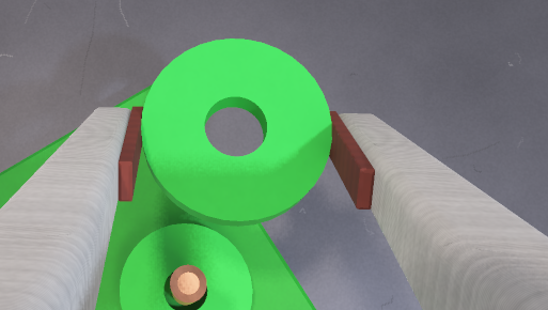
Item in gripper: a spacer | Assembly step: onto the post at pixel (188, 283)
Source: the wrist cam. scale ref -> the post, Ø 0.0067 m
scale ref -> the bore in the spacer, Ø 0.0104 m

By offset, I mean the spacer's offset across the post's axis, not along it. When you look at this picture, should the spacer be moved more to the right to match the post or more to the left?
left
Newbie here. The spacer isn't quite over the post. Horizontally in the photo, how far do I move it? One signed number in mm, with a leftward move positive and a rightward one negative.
+8 mm
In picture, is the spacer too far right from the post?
Yes
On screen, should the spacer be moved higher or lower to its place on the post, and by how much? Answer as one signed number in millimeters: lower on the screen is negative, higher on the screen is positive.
-25 mm
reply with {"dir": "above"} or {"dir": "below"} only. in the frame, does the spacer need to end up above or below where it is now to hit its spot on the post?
{"dir": "below"}
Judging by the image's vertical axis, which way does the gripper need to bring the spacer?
Down
